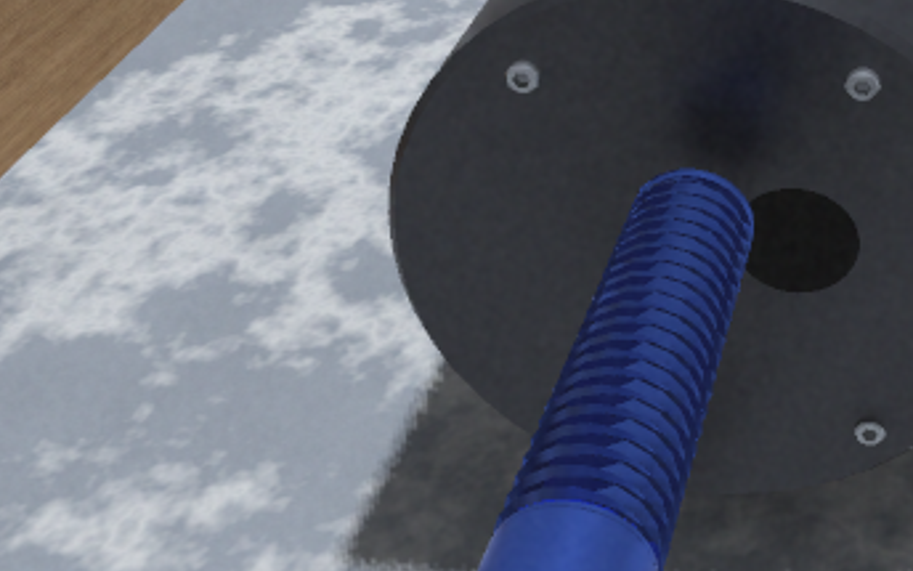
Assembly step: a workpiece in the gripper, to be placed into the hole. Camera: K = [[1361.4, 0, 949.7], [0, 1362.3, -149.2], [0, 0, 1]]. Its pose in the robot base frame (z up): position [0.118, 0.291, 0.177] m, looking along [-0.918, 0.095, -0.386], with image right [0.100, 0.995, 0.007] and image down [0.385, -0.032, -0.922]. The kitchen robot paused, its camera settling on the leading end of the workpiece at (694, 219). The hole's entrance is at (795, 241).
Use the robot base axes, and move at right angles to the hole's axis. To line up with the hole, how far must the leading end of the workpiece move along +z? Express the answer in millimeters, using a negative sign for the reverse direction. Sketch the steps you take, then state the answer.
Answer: Move right ≈ 13.5 mm, along [0.13, 0.96, -0.25]
Move to the far side ≈ 7.3 mm, along [-0.03, -0.25, -0.97]
z: 13.5 × -0.25 + 7.3 × -0.97 = -10.5 mm
So: -10.5
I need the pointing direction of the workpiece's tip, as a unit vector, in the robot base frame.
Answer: [-0.99, 0.13, -0.04]
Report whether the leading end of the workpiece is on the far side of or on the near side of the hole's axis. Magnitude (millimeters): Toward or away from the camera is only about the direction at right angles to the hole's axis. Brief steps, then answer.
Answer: Tip at (694, 219), hole at (795, 241)
Gap along the axis ≈ 9.3 mm
Pushed straight in, it lands at (708, 174)
Its miss has a component of 45.0 px to the near side
Scale that way ≈ 6.13 px/mm
Offset = 45.0 / 6.13 = 7.3 mm
So: 7.3 mm to the near side
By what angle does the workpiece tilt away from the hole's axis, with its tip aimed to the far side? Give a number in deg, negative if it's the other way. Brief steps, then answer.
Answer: Tip at (694, 219)
30 mm back along its center line: (634, 391)
If it were straight, that would be at (635, 400)
The difference has a component of 8.1 px to the near side
At about 7.21 px/mm, that's 8.1 / 7.21 = 1.1 mm
Its tail end leans asin(1.1 / 30) = 2° that way, so its tip points to the far side
So: 2
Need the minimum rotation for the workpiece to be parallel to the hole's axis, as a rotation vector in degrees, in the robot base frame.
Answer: [0, 2, 0]
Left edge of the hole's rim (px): (733, 226)
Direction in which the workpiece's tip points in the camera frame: [0.03, -0.35, 0.94]
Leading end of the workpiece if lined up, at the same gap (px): (785, 288)
